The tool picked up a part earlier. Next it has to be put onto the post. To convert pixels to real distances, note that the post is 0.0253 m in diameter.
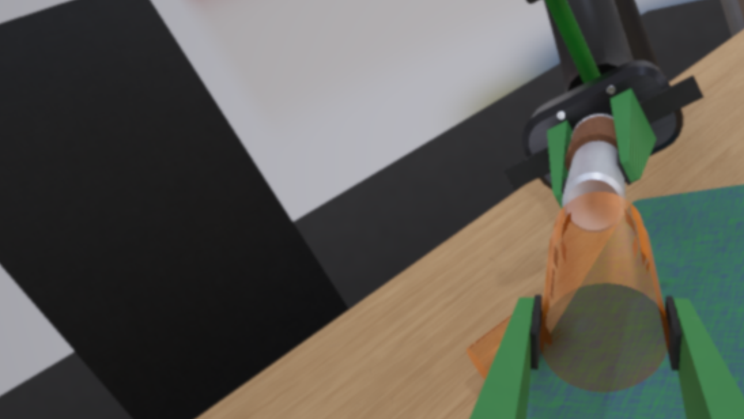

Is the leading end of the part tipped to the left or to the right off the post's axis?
Left

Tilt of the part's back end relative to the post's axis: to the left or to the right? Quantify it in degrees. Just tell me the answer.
Right, 3°

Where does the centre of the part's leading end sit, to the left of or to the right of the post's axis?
Right

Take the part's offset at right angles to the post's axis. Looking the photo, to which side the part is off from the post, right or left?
Right

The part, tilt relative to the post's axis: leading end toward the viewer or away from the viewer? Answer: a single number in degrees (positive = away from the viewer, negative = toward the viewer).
-5

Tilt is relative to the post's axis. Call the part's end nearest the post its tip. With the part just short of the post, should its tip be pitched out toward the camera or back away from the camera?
Back away from the camera

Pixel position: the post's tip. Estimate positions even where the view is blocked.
(593, 204)

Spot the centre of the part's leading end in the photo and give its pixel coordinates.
(598, 233)

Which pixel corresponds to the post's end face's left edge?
(567, 202)

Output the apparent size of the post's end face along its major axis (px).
54 px

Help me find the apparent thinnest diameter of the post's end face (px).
51 px

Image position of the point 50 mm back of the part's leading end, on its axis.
(603, 315)

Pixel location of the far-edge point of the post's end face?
(591, 229)

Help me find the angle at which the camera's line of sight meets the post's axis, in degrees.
19°

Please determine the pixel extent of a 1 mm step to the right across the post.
2.5

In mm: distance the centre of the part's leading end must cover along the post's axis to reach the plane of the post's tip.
30.4 mm

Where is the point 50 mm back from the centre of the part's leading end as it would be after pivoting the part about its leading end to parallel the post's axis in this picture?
(593, 300)

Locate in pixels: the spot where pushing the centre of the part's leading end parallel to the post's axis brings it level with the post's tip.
(600, 205)
